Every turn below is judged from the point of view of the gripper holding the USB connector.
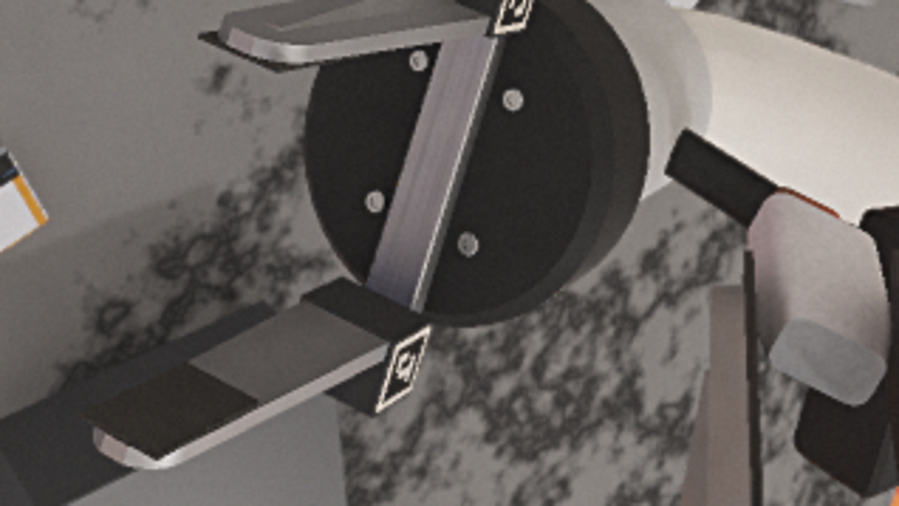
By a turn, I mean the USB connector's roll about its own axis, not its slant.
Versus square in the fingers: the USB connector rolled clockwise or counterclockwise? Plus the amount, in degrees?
clockwise, 28 degrees
